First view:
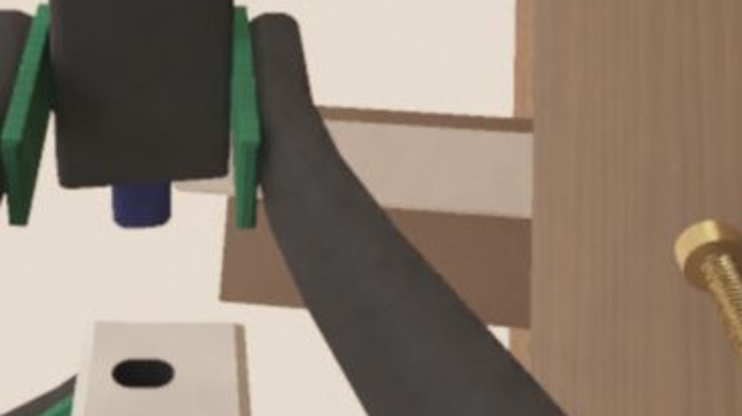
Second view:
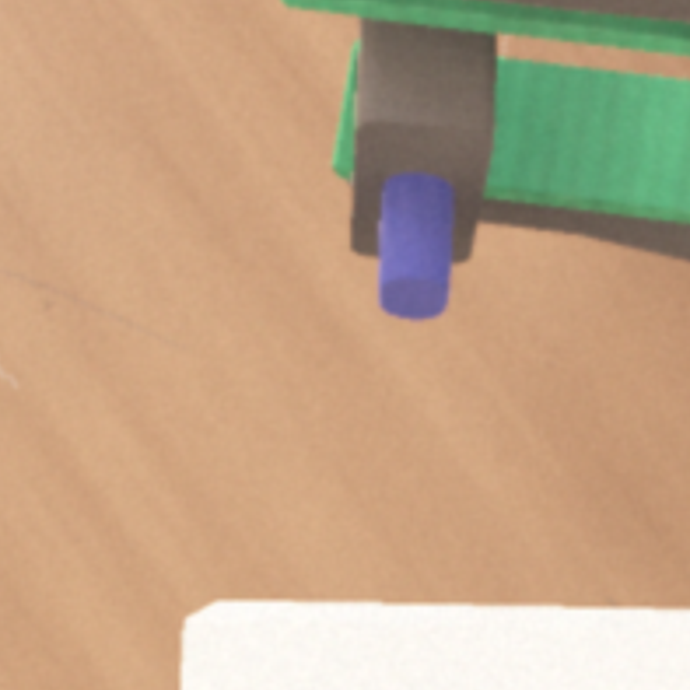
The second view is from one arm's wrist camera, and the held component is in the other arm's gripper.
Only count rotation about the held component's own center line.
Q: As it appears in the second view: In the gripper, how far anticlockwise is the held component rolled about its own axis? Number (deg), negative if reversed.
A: -10
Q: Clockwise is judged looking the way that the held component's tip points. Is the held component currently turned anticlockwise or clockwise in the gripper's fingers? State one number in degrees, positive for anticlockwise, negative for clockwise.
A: 10
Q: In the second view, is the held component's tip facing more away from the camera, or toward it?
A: toward
